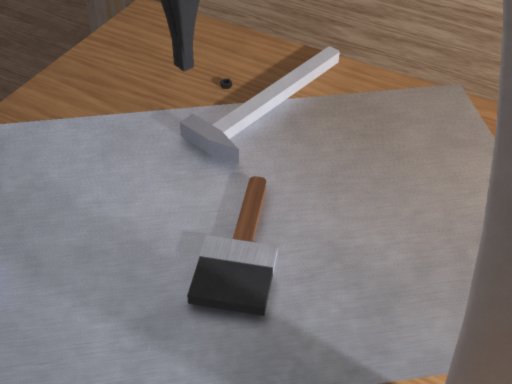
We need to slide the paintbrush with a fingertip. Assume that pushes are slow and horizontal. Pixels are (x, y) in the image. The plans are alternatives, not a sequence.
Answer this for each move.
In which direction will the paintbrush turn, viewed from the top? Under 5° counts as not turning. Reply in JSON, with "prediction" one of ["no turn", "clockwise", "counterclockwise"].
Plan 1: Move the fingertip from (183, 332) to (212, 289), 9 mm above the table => {"prediction": "no turn"}
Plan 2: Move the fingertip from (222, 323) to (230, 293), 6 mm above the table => {"prediction": "no turn"}
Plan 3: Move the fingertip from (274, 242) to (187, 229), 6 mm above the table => {"prediction": "counterclockwise"}
